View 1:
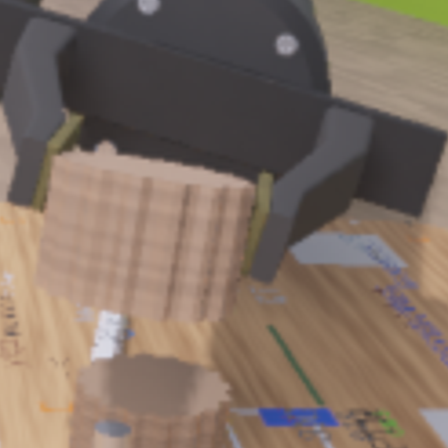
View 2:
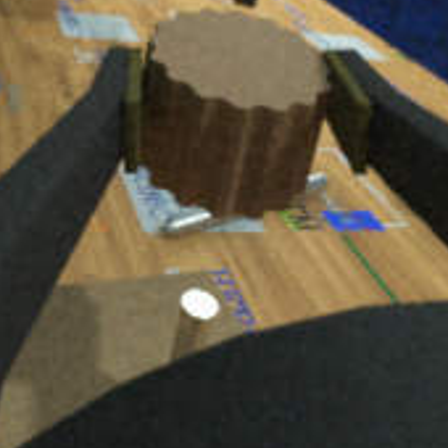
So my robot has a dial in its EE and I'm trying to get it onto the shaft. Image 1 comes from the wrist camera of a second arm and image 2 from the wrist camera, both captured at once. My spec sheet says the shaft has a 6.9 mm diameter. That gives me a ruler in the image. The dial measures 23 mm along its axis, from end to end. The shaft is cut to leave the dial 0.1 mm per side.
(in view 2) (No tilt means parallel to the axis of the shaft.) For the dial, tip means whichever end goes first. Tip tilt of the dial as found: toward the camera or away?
As found, the tip is tilted 10° away from the camera.
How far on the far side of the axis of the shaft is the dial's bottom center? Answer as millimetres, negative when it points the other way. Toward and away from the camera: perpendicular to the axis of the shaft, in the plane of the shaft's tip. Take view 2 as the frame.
5.2
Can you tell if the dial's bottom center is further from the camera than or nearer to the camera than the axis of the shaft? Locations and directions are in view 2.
further
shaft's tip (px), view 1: (113, 428)
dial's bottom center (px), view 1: (133, 296)
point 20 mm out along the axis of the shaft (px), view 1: (124, 329)
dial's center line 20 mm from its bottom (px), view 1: (152, 184)
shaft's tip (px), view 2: (199, 303)
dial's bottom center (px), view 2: (219, 153)
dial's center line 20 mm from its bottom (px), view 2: (237, 65)
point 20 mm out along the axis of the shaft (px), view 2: (220, 211)
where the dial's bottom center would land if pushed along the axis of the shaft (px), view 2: (191, 282)
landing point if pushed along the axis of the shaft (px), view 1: (116, 442)
